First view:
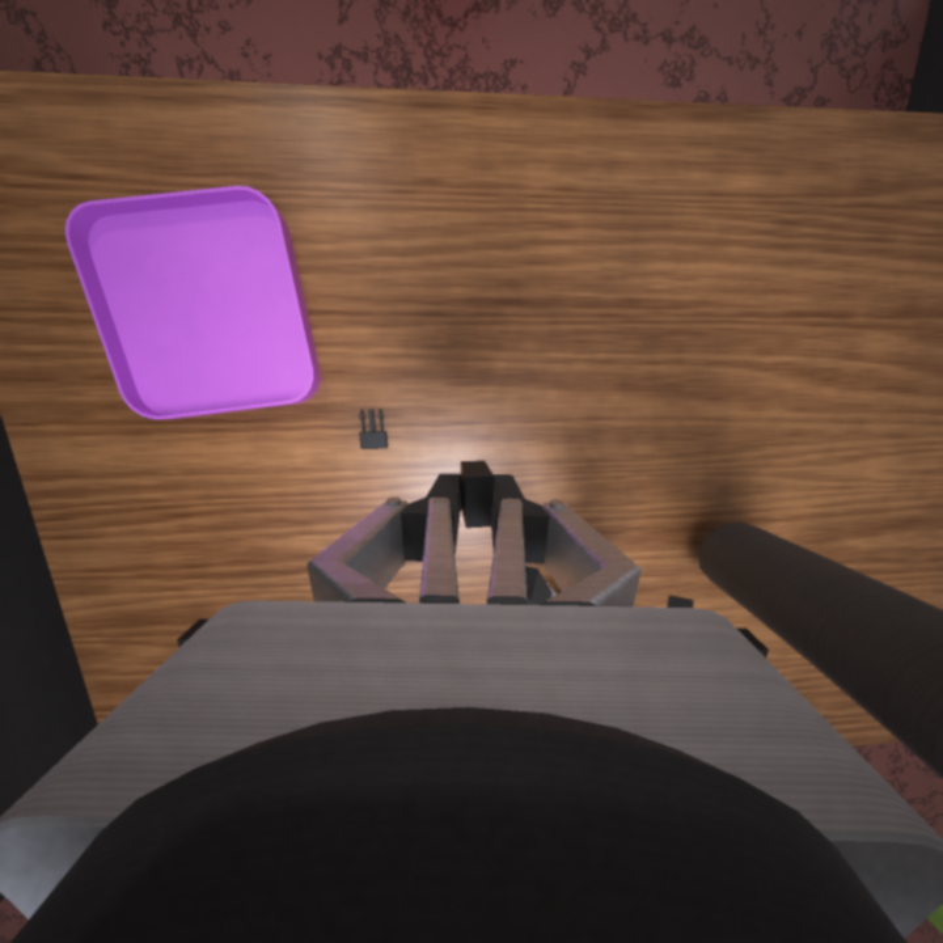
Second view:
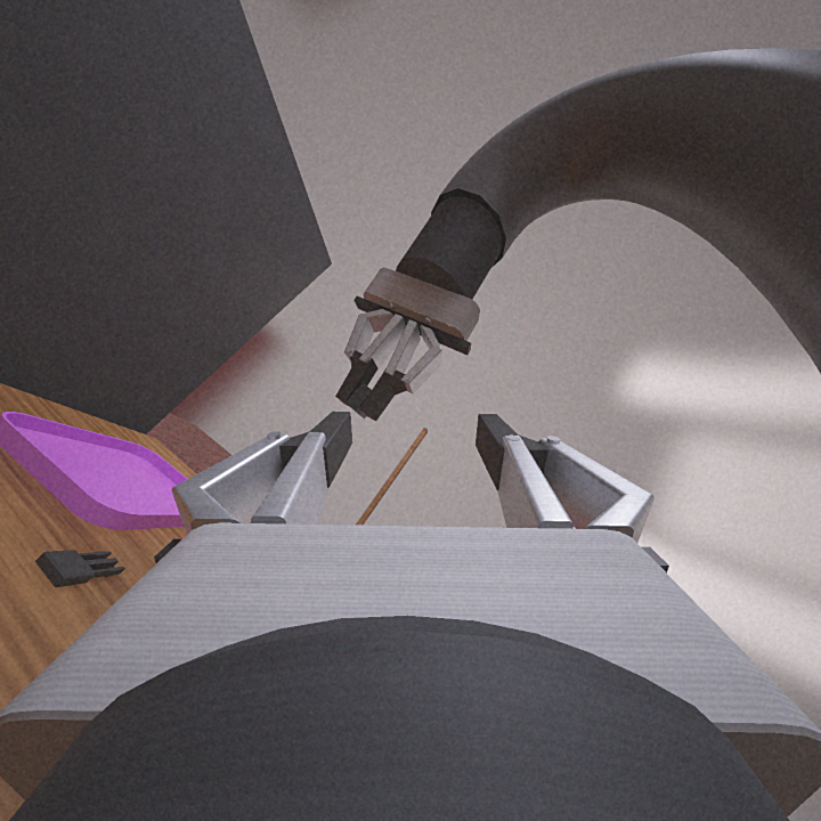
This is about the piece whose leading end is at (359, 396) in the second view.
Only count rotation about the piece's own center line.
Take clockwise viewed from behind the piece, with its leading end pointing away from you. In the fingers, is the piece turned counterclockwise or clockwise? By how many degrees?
9° counterclockwise
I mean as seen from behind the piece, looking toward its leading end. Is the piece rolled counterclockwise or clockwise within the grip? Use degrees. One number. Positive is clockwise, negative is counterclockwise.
-9
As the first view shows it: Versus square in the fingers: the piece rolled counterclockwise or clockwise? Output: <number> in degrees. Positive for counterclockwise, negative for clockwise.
9
